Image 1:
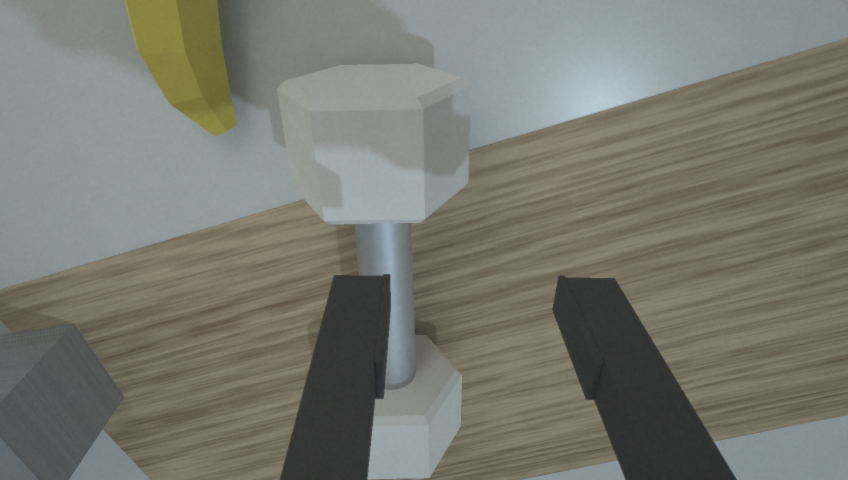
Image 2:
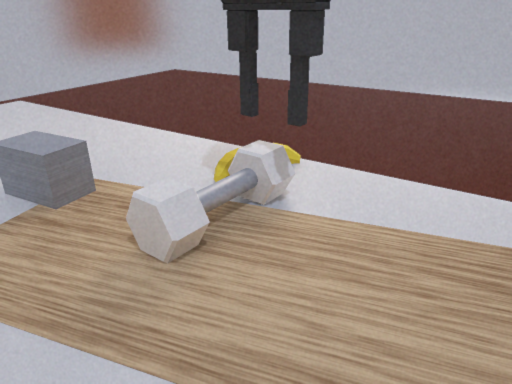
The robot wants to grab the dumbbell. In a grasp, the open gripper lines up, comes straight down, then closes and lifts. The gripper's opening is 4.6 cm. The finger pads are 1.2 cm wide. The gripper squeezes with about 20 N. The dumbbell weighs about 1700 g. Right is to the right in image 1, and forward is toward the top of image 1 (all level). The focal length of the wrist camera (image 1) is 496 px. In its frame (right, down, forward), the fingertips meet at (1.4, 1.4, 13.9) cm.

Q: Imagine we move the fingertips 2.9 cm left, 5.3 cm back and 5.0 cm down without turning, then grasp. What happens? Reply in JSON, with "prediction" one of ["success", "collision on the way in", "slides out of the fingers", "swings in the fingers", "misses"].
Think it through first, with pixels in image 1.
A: Open fingertips: (330, 324) and (440, 325)
Their height above the table: 5.3 cm
Way in: clear.
Between the pads: nothing. They close 1.0 cm short of it.
Answer: {"prediction": "misses"}
